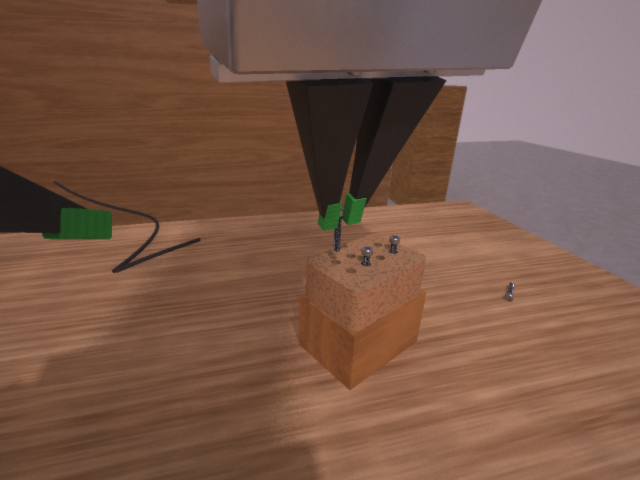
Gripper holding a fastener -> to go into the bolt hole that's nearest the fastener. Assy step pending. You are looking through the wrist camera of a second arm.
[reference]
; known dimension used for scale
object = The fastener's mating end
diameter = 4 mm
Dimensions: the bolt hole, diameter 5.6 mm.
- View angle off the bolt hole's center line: 61°
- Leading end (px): (336, 250)

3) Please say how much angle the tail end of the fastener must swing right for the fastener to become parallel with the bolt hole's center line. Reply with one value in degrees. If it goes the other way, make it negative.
0
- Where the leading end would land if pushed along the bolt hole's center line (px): (336, 262)
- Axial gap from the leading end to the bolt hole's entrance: 7.8 mm
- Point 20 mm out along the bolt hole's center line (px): (337, 229)
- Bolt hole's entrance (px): (335, 262)
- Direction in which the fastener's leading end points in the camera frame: [-0.01, 0.90, 0.44]

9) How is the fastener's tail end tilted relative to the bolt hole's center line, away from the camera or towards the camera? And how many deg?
0°
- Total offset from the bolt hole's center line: 0.7 mm
